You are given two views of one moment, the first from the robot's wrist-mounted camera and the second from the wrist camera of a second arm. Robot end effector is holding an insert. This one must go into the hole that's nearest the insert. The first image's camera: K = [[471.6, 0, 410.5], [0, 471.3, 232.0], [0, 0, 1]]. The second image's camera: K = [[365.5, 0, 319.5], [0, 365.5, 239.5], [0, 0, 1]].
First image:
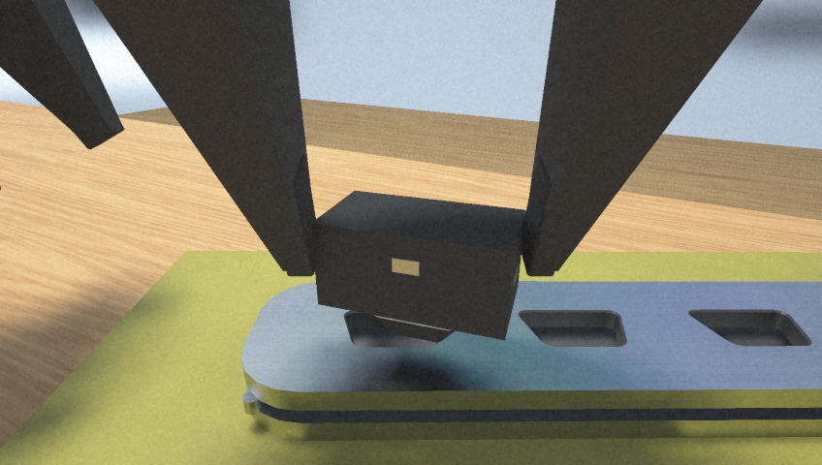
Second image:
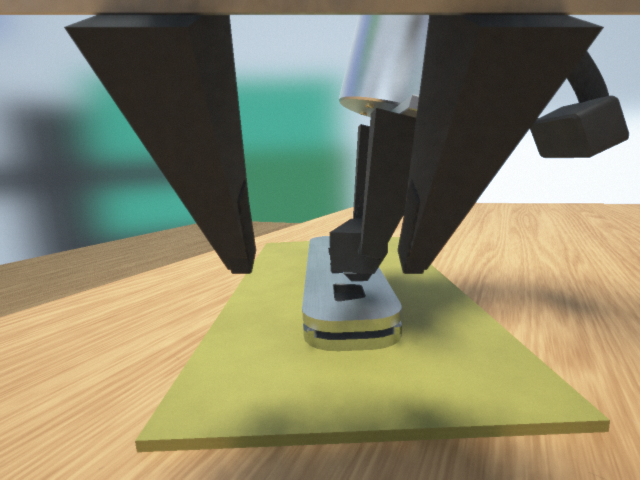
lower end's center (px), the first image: (420, 327)
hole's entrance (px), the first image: (395, 327)
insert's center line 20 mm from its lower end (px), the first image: (421, 265)
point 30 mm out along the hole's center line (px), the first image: (395, 239)
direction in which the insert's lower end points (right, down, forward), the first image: [0.00, 0.91, 0.41]
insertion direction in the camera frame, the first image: [-0.01, 0.91, 0.41]
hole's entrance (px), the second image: (348, 291)
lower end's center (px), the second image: (361, 277)
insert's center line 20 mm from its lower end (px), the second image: (361, 247)
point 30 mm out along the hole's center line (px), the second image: (347, 245)
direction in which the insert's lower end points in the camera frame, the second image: [0.04, 0.98, 0.21]
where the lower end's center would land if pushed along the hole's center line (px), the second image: (362, 286)
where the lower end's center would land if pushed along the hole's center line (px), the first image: (420, 346)

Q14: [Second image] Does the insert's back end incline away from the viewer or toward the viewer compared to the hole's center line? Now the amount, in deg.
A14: 1° toward

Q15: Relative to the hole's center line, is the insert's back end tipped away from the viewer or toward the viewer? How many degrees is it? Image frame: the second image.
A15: 1° toward

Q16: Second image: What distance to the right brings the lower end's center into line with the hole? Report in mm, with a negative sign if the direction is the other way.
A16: -8.7

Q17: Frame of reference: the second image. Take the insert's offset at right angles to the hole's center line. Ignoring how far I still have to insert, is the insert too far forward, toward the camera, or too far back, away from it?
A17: It's too far back.

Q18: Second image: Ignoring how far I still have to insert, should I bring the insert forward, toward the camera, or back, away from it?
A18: I should bring it forward.

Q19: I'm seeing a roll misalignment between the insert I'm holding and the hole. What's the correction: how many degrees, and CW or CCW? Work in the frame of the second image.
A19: 20° CCW

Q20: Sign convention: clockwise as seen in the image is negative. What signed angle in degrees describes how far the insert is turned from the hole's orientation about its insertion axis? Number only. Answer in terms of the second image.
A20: -20
